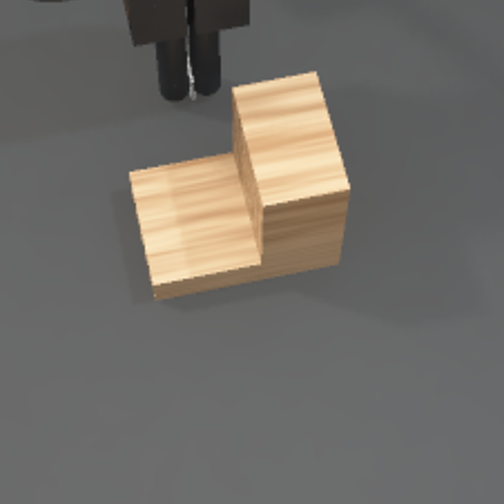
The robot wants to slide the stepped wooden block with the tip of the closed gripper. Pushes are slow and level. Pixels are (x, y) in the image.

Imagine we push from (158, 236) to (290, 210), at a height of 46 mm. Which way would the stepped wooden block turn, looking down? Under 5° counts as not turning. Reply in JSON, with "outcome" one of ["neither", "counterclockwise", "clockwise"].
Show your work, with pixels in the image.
In the image, it goes mostly right.
The center of mass is at (264, 190). Projected to the push's height, it's at (265, 168).
The push's line passes below the center of mass.
Pushing right, below the center of mass, turns it counterclockwise.
Answer: {"outcome": "counterclockwise"}
